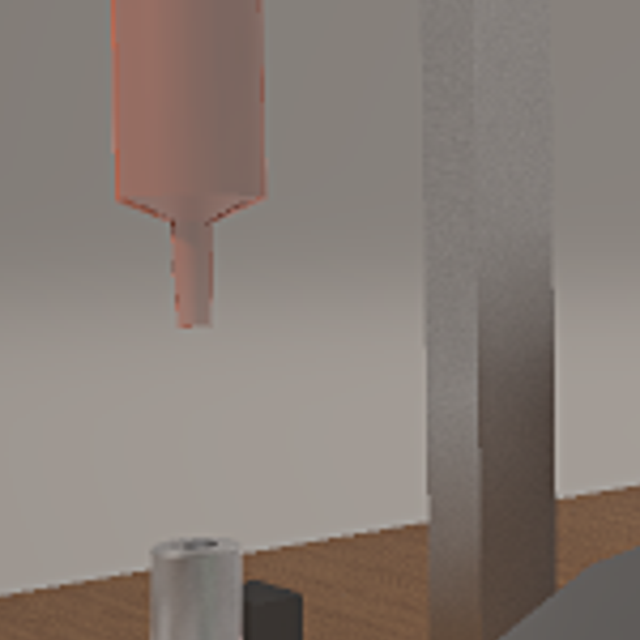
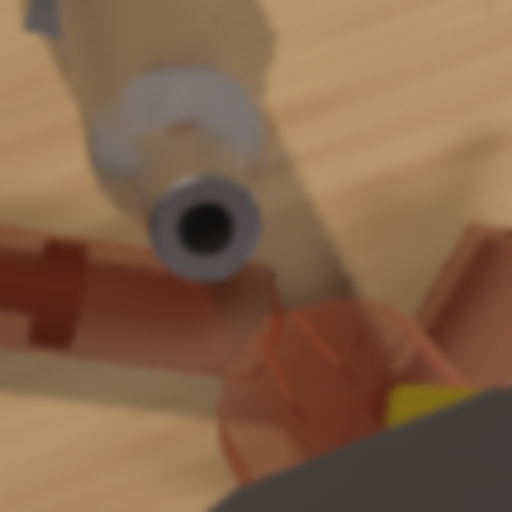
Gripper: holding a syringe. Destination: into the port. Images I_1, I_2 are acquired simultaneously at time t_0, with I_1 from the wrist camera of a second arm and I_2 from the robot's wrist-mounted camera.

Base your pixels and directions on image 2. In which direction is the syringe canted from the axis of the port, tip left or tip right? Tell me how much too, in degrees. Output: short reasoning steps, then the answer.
Tip at (283, 334)
20 mm back along its center line: (343, 424)
If it were straight, that would be at (318, 427)
The difference has a component of 24.4 px right
At about 12.59 px/mm, that's 24.4 / 12.59 = 1.9 mm
Its tail end leans asin(1.9 / 20) = 5° that way, so its tip points left
=> 5 deg left

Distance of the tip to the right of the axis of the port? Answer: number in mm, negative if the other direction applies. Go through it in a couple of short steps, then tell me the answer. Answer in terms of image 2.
Tip at (283, 334), port at (206, 229)
Gap along the axis ≈ 28.3 mm
Pushed straight in, it lands at (243, 229)
Its miss has a component of 35.2 px right
Scale that way ≈ 10.13 px/mm
Offset = 35.2 / 10.13 = 3.5 mm
=> 3.5

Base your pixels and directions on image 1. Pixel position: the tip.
(194, 327)

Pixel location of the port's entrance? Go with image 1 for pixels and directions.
(195, 545)

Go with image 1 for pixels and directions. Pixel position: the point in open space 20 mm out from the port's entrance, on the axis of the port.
(192, 393)

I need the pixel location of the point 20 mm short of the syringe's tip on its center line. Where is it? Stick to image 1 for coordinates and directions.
(191, 176)

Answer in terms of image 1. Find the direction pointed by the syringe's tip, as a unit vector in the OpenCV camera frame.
[0.03, 1.00, -0.04]

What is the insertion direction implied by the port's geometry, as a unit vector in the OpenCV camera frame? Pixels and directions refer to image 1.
[0.00, 1.00, 0.06]

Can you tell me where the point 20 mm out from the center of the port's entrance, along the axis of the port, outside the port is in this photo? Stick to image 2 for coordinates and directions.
(229, 301)

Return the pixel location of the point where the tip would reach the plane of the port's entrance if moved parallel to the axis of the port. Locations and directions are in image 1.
(199, 539)

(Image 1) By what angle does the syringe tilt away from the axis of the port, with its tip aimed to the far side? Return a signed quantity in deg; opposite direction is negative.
-6

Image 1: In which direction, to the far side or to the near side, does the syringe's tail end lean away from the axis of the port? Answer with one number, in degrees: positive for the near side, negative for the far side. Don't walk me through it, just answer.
-6

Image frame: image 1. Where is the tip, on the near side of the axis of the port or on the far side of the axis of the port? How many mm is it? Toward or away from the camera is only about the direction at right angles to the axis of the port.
3.7 mm to the far side

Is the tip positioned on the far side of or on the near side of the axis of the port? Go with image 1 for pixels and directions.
Far side
